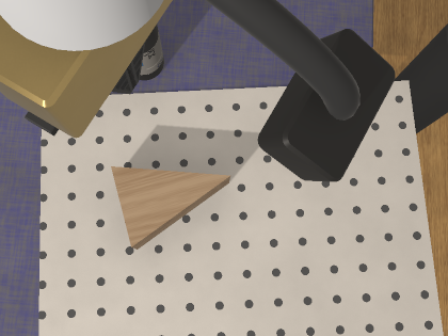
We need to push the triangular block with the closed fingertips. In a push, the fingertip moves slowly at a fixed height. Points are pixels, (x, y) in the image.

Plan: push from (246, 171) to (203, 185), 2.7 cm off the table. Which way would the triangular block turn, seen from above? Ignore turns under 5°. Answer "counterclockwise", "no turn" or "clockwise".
no turn

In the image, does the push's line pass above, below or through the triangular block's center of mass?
Through it

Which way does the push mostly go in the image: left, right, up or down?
left
